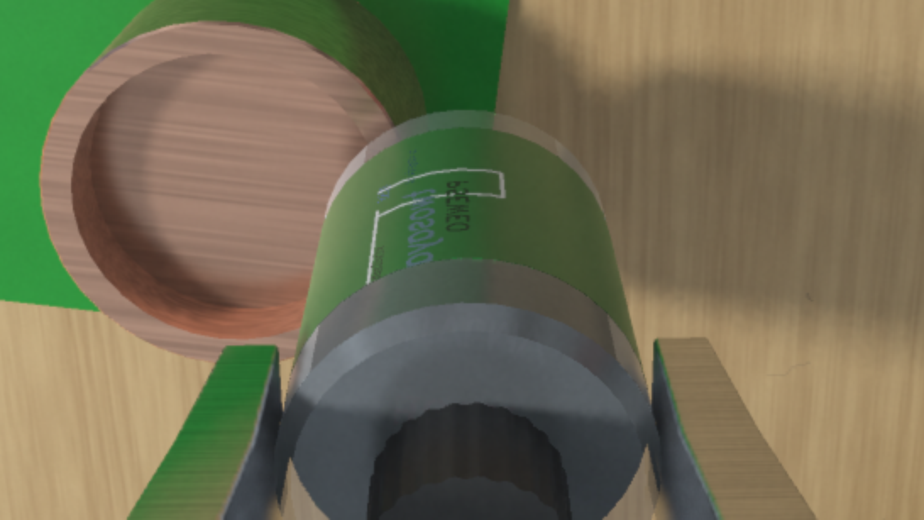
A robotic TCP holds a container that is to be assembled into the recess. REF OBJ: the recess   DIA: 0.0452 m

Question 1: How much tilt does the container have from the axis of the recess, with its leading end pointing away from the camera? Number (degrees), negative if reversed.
1
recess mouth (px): [227, 202]
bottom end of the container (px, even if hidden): [464, 236]
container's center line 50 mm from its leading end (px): [467, 443]
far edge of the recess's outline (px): [195, 333]
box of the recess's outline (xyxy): [72, 53, 383, 339]
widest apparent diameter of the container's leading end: 253 px
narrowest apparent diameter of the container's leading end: 228 px
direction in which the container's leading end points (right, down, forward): [-0.02, -0.32, 0.95]
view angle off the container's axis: 26°
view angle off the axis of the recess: 28°

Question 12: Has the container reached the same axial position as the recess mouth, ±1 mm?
yes
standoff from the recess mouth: 0.9 mm
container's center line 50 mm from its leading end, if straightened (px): [448, 444]
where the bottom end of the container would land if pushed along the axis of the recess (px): [465, 233]
